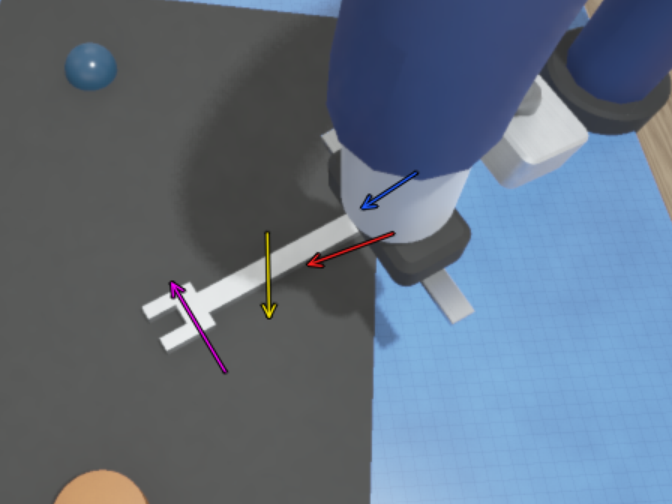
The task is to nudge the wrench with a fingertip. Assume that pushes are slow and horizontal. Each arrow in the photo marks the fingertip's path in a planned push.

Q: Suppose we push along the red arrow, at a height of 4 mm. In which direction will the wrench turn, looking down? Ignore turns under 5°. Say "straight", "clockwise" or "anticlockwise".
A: straight
